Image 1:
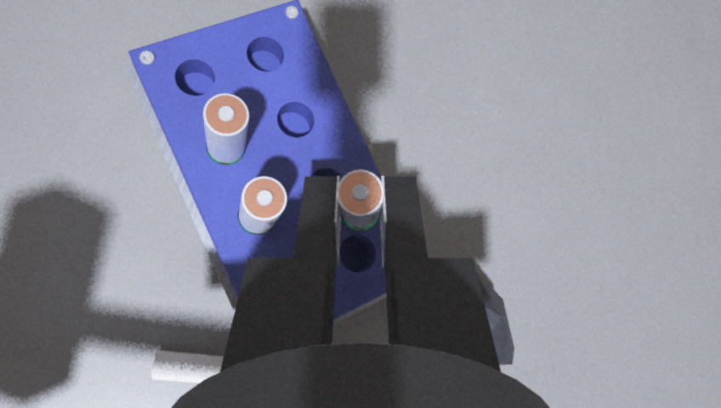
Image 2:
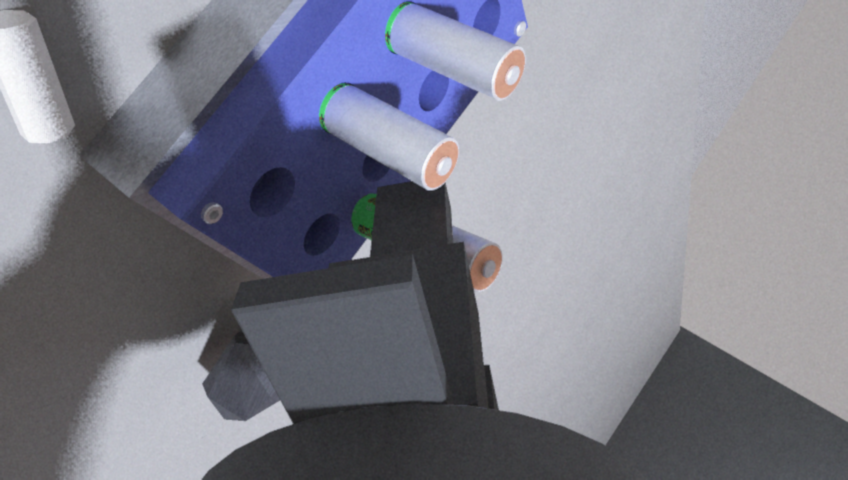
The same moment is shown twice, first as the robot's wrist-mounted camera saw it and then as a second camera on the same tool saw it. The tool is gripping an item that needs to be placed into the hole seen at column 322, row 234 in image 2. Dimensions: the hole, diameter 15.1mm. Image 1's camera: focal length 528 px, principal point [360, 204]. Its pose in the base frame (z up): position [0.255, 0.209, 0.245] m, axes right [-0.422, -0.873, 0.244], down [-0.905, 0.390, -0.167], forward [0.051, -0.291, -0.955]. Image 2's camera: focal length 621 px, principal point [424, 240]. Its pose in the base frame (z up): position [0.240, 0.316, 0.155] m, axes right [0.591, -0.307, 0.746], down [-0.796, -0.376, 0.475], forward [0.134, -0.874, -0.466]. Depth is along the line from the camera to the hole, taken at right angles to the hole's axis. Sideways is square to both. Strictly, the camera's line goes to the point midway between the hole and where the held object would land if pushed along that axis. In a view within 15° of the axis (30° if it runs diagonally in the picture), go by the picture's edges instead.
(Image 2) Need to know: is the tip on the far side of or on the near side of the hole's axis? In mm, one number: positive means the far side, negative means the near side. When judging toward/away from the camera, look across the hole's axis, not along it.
8.1
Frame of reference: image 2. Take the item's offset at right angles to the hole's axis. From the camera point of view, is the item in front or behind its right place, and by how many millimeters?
Behind, 8.1 mm
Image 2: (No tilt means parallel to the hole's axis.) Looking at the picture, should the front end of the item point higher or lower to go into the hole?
higher
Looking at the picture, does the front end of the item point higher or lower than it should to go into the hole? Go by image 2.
lower
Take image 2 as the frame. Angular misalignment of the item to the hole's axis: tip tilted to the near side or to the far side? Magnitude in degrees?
13° to the far side
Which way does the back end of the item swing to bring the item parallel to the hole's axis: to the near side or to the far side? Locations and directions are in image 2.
far side
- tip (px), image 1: [360, 212]
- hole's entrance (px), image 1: [357, 253]
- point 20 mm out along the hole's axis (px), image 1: [371, 249]
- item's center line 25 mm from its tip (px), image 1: [360, 204]
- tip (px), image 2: [368, 214]
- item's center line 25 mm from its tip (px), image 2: [422, 238]
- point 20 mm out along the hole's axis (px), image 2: [367, 266]
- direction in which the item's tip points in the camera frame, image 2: [-0.69, -0.31, 0.65]
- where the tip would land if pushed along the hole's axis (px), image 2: [358, 208]
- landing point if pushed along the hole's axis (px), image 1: [357, 214]
